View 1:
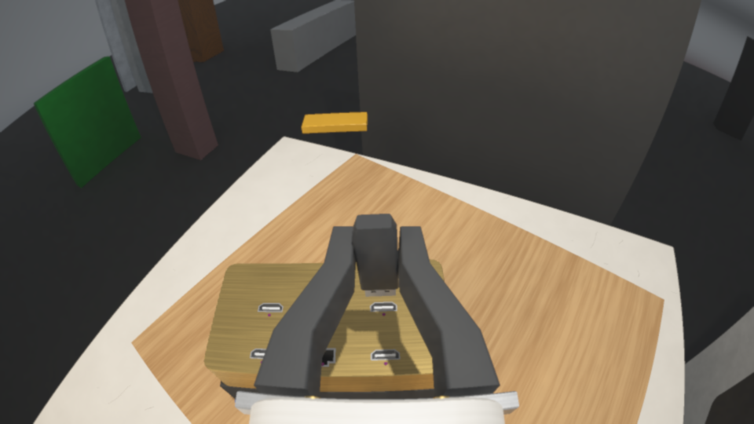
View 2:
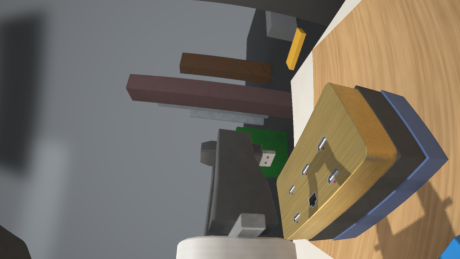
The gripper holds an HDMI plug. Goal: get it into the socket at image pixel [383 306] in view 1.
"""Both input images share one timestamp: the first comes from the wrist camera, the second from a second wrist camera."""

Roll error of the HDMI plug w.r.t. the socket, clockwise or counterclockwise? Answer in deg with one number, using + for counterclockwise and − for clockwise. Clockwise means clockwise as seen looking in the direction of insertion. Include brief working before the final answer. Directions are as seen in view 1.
Across its tip, its midline runs from [365, 292] to [395, 291]
Matched to the socket, that would run from [365, 293] to [395, 291]
So it's rolled about 1° clockwise
=> -1
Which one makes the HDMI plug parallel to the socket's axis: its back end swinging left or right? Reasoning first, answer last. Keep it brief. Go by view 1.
Tip at [380, 292]
30 mm back along its center line: [376, 252]
If it were straight, that would be at [379, 252]
The difference has a component of 2.8 px left
At about 2.49 px/mm, that's 2.8 / 2.49 = 1.1 mm
Its back end leans asin(1.1 / 30) = 2° that way, so its tip points right
=> right
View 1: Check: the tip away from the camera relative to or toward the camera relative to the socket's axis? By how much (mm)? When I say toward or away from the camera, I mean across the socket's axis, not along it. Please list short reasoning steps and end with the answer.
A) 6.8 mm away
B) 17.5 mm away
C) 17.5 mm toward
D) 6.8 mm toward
View 1: tip at [380, 292], socket at [383, 306]
View 2: tip at [272, 157], socket at [321, 143]
Let g be the gap along the axis, d the offset away from view 1's camera, and s the offset to the right in view 1
s ≈ -1.2 mm
In view 1 it looks 6.7 mm out along the axis: 0.5 g + 0.86 d = 6.7
In view 2 it looks 32.1 mm out along the axis: 0.87 g + 0.35 d - 0.35 s = 32.1
Solving: g = 43.4 mm, d = -17.5 mm
=> C
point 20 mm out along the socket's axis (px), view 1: [383, 288]
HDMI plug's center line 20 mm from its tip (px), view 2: [243, 156]
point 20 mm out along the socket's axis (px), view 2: [299, 141]
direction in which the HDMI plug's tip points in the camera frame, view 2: [0.99, 0.08, 0.08]
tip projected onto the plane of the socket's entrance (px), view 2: [327, 161]
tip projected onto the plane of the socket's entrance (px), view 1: [382, 333]
